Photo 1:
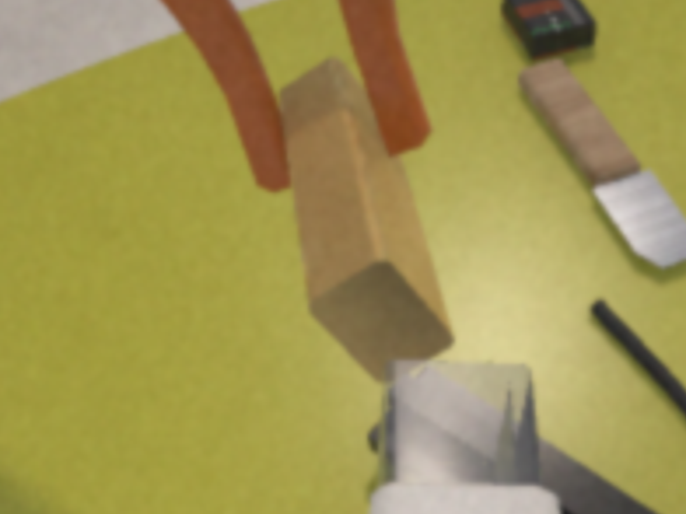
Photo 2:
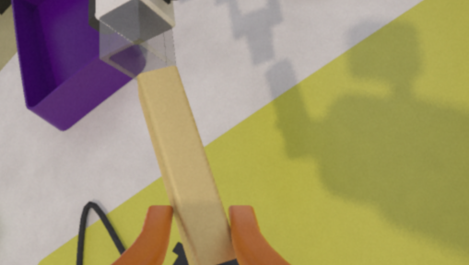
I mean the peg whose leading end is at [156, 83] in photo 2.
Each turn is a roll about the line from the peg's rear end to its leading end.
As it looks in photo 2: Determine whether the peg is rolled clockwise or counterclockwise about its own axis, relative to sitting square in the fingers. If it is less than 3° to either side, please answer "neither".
clockwise
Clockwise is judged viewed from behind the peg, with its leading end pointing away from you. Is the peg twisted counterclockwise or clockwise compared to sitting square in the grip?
clockwise
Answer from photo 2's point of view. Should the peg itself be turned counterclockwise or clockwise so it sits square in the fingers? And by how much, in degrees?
counterclockwise, 7°
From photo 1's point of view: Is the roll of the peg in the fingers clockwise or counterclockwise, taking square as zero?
counterclockwise
